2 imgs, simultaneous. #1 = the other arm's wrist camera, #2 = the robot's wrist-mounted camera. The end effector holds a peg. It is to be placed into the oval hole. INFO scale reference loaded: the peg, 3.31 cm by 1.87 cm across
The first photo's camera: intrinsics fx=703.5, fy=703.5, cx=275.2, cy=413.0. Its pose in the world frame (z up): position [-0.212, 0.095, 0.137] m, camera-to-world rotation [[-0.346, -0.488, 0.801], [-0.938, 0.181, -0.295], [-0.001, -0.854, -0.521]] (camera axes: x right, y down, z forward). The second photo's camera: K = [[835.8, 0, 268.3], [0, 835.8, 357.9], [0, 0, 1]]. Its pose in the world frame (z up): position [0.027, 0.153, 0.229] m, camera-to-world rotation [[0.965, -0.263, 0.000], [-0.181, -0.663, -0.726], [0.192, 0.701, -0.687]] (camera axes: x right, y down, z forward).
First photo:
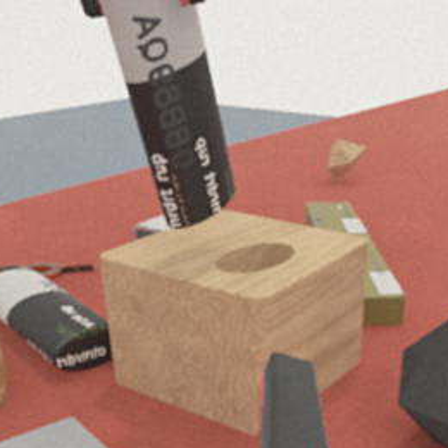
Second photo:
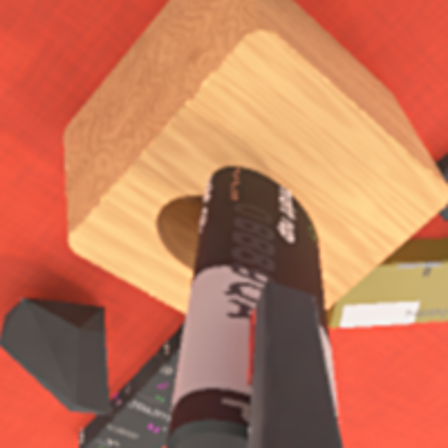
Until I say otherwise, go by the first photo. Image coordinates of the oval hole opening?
(256, 257)
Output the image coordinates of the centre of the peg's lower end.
(202, 207)
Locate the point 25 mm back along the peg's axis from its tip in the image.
(185, 139)
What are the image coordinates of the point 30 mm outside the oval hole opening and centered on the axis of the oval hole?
(254, 171)
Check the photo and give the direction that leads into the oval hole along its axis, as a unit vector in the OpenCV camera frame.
[0.00, 0.85, 0.52]
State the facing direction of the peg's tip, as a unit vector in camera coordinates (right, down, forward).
[0.16, 0.71, 0.69]
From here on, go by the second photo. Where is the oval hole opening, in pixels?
(217, 241)
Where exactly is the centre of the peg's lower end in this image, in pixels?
(263, 217)
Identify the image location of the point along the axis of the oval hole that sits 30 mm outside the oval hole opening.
(236, 316)
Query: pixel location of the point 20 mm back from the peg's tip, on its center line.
(263, 256)
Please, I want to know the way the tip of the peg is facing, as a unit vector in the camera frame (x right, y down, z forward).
[0.00, -0.57, 0.82]
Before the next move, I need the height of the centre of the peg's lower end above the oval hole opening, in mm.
16
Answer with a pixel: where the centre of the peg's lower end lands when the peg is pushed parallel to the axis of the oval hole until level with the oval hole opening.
(251, 180)
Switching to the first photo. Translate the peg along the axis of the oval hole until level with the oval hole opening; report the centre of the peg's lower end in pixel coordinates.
(204, 251)
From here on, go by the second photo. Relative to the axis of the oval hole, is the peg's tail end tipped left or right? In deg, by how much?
8° left
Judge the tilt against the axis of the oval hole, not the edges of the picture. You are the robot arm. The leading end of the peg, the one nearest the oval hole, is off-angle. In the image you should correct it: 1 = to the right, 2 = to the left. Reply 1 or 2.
2
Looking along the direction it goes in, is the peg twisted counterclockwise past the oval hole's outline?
No.
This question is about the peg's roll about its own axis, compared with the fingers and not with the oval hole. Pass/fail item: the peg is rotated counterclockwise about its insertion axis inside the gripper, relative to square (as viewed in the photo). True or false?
False
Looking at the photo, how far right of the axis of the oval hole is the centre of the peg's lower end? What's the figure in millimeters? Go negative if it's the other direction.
+13
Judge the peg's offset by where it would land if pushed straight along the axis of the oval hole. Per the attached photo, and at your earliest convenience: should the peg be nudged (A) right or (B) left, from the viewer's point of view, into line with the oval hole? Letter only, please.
B
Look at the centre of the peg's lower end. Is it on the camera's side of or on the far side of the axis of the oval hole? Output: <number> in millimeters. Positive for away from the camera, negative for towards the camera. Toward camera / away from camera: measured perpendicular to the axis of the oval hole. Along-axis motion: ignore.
-16
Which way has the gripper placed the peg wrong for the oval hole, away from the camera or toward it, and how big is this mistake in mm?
Toward the camera, 16 mm.
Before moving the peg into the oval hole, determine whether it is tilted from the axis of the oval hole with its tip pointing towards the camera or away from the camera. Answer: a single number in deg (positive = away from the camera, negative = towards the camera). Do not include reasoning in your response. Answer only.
+13
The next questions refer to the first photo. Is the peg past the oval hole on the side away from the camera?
Yes
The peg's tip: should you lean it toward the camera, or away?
toward
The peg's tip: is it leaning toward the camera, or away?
away
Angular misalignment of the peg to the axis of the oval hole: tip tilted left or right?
right
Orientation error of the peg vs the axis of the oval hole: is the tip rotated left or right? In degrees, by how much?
10° right
